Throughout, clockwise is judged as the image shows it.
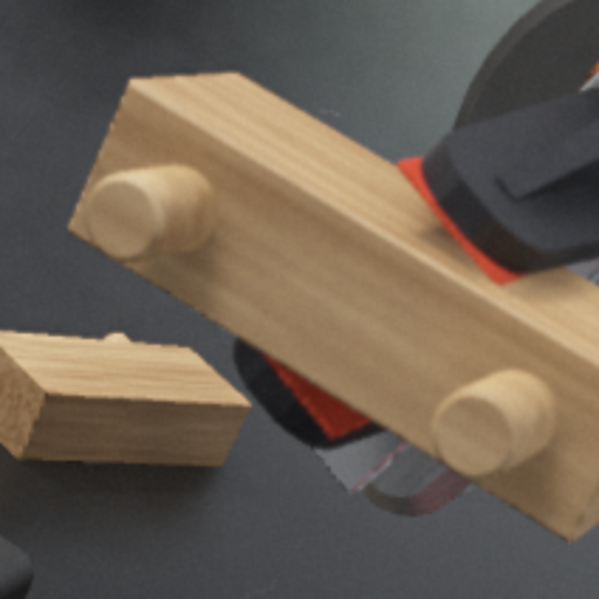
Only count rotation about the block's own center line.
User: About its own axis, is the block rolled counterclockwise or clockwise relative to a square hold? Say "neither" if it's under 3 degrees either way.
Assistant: Counterclockwise
